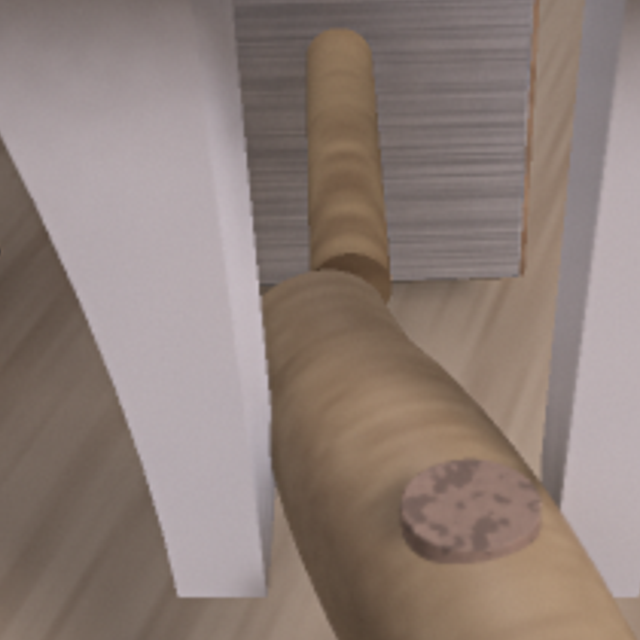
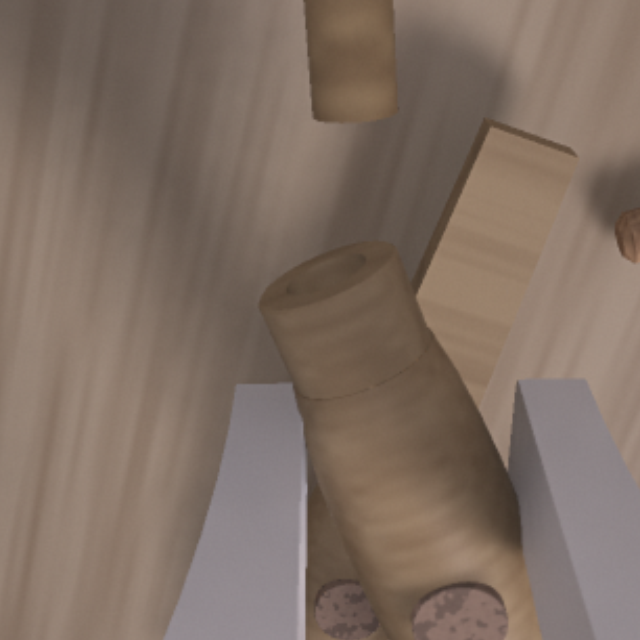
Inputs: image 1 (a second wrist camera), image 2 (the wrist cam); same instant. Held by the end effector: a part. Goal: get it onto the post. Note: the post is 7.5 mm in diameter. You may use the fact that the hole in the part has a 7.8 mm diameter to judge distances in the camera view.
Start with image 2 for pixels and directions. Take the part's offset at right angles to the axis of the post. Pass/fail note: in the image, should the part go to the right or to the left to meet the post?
To the right

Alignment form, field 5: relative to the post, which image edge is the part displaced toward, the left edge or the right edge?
Left edge

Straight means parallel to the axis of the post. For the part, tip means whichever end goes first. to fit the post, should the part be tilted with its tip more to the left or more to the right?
right

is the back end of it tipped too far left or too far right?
right

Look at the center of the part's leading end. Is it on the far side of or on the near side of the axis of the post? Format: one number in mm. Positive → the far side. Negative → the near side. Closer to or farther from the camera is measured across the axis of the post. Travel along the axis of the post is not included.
-4

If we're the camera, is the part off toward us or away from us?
toward us

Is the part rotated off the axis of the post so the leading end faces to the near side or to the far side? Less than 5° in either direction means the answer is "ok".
ok

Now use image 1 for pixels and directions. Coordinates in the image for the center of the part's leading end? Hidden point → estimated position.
[311, 339]

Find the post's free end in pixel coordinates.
[350, 288]

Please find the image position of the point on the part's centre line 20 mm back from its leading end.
[395, 484]

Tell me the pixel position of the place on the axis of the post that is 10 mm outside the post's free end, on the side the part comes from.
[354, 353]

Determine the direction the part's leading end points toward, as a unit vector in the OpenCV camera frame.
[-0.36, -0.65, 0.67]

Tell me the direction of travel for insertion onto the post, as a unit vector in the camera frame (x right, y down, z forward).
[-0.06, -0.70, 0.72]

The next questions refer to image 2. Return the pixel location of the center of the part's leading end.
[326, 274]

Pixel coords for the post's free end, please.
[355, 114]

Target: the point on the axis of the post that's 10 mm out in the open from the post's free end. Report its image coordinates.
[361, 224]

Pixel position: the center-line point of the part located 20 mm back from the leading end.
[402, 455]

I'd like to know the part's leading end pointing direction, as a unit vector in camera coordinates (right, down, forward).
[-0.38, -0.84, -0.40]

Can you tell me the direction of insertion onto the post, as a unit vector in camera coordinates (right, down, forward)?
[-0.07, -0.90, -0.43]

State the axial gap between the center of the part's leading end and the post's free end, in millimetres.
13

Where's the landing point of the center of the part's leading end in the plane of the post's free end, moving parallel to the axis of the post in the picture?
[314, 126]

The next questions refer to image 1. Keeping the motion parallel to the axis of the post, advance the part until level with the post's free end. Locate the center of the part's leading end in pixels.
[310, 253]

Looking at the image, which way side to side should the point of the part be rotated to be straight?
Right

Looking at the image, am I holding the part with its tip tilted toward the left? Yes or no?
Yes

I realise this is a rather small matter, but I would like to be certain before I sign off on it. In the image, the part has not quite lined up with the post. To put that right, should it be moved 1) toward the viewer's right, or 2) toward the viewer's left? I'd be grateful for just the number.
1

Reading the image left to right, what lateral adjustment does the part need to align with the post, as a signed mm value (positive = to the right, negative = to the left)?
+4 mm
